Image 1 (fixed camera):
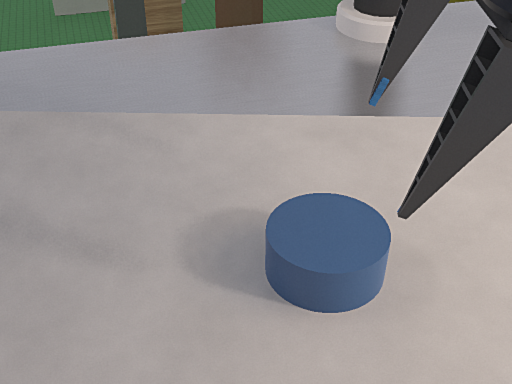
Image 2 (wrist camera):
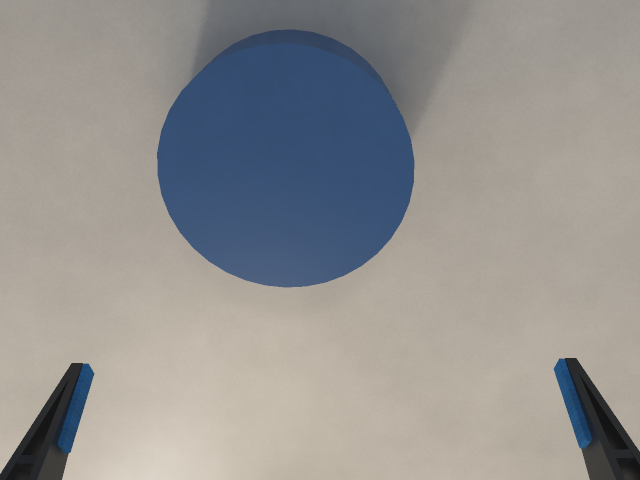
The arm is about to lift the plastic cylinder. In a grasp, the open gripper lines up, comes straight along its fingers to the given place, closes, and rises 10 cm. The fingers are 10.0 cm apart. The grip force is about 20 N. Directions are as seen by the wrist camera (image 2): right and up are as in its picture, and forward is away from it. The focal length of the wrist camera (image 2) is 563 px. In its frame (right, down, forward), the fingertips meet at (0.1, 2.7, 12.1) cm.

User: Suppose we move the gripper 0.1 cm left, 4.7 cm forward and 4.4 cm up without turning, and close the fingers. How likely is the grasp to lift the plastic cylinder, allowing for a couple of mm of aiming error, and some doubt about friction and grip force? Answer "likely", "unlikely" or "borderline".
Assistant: likely

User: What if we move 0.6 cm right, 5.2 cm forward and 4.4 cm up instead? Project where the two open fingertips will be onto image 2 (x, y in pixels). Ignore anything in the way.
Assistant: (181, 187) and (505, 184)

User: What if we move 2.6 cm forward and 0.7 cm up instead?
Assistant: (131, 320) and (514, 316)

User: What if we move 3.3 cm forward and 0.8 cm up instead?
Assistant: (140, 310) and (505, 306)

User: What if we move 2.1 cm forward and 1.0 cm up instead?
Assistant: (125, 310) and (520, 306)
